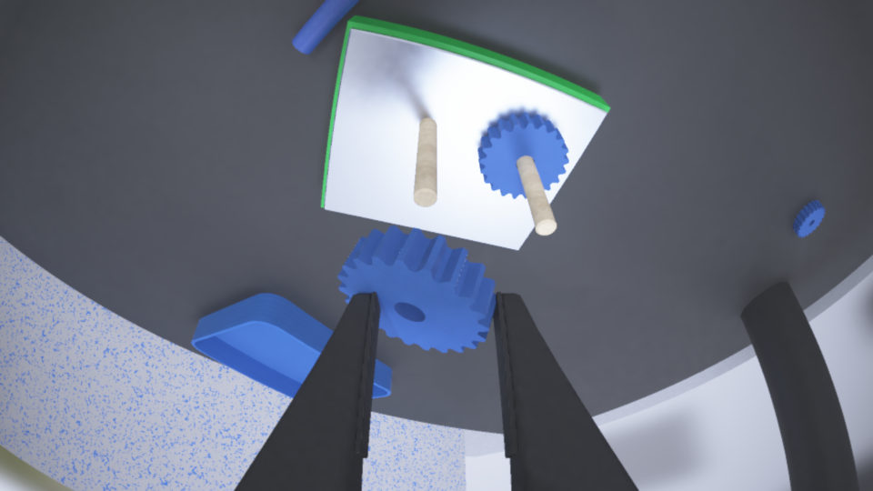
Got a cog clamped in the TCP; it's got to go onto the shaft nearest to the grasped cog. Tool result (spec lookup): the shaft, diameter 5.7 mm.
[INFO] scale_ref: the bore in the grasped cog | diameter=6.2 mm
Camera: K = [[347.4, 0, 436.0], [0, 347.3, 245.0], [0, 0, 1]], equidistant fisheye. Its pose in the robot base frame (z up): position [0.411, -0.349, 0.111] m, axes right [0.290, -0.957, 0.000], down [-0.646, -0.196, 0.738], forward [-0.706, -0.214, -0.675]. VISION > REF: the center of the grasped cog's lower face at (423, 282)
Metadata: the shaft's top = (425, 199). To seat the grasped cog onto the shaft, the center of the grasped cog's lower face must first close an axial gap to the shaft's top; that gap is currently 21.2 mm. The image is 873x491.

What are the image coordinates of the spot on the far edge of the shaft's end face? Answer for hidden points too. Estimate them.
(424, 207)

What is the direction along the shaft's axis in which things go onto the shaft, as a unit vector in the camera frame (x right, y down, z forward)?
[0.00, -0.74, 0.67]

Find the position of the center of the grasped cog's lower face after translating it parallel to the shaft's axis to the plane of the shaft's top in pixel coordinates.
(425, 209)

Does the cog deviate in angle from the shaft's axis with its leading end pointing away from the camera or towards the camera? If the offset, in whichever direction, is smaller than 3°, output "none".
none

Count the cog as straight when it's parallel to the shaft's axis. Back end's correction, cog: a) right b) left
a

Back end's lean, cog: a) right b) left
b

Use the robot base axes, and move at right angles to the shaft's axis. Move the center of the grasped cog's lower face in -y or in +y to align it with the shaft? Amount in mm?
+y, 0.9 mm

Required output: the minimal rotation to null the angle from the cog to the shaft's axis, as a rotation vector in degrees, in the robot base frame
[18, 6, 0]

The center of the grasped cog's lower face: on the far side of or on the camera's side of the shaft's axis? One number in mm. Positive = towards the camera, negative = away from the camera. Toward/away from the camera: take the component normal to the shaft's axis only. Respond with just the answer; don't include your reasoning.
-3.2

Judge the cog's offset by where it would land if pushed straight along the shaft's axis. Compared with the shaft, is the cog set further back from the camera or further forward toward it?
Further back

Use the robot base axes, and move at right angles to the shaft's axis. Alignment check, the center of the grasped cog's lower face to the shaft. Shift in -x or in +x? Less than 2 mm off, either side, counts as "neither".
+x

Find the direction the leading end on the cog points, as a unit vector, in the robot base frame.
[0.10, -0.30, -0.95]
